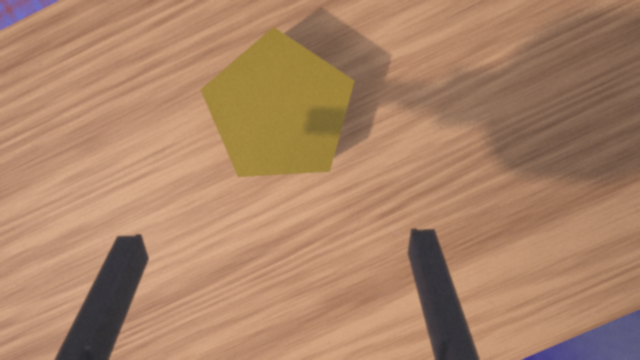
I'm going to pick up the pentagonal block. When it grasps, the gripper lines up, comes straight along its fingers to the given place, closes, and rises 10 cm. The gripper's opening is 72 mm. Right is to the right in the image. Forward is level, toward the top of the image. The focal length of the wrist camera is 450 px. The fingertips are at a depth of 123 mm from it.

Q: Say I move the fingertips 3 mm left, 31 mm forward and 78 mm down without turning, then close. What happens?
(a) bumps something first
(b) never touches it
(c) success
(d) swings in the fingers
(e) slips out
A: c
